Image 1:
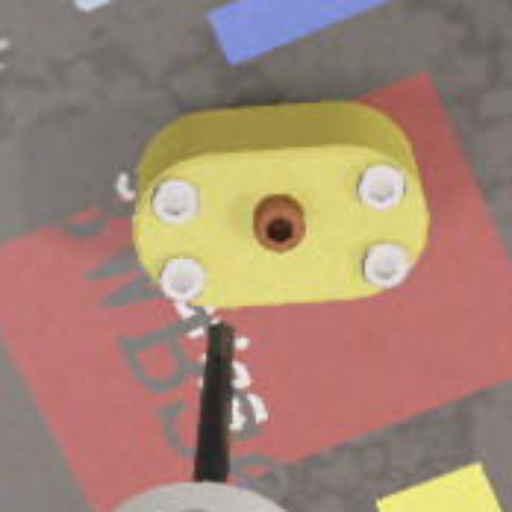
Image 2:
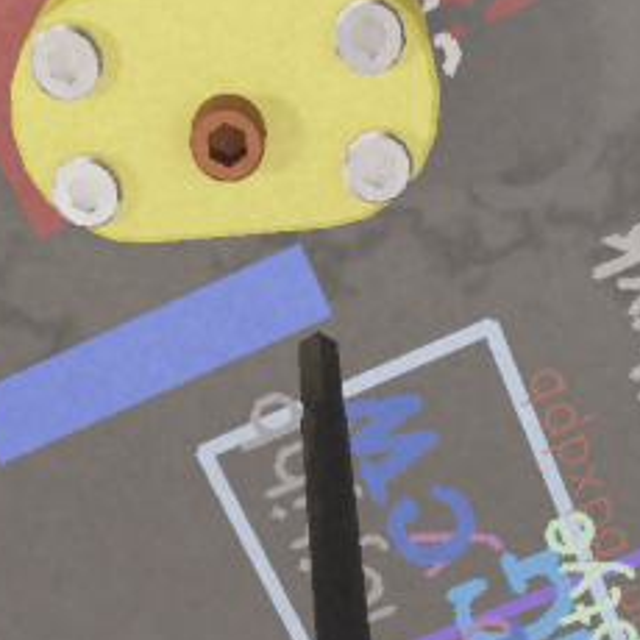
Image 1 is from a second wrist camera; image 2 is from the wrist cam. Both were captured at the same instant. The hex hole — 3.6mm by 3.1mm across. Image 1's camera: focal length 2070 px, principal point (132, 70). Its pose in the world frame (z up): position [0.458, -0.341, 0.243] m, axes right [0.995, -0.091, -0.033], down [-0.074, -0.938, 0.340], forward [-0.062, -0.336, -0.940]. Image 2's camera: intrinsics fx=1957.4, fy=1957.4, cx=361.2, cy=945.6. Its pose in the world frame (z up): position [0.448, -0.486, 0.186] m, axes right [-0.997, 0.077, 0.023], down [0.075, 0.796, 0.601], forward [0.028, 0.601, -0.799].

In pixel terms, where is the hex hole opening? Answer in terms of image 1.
(279, 230)
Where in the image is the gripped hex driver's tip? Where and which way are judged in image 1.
(221, 333)
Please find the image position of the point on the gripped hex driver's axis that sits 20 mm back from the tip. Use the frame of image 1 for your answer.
(215, 412)
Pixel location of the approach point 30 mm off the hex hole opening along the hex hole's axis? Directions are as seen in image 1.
(289, 348)
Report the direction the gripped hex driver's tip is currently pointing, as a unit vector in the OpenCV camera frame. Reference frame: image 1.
[0.07, -0.24, 0.97]
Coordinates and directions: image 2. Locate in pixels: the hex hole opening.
(227, 145)
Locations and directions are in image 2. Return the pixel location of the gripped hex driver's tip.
(317, 351)
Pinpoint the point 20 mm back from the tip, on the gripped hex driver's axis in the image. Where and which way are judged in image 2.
(331, 502)
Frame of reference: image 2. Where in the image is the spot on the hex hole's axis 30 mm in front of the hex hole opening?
(213, 264)
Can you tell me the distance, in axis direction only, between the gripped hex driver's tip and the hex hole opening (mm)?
35
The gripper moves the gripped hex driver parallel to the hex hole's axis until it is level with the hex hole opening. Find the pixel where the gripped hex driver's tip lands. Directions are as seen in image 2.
(315, 199)
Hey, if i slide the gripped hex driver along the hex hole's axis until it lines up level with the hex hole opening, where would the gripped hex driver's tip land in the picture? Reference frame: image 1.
(219, 196)
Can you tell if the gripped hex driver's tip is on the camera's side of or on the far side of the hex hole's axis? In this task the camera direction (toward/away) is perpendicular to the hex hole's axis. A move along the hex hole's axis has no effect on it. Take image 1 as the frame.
Camera's side
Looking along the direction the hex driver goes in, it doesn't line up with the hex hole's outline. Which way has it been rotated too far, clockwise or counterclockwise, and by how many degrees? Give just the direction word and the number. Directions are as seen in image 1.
clockwise 7
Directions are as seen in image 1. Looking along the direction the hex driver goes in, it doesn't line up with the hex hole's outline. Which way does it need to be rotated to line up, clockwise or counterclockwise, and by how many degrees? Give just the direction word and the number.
counterclockwise 7
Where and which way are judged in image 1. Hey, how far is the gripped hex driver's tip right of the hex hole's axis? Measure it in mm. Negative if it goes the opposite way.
-7
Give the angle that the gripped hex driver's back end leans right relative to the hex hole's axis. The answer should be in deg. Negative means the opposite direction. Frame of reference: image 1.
-2
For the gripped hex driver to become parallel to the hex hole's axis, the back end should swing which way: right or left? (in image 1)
Right
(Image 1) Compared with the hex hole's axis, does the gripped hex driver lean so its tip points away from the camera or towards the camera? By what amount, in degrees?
6° away
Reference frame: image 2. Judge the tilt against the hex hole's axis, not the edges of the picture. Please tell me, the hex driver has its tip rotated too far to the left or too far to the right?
Too far to the left.
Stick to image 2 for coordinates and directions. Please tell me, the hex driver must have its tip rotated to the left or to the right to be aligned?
To the right.
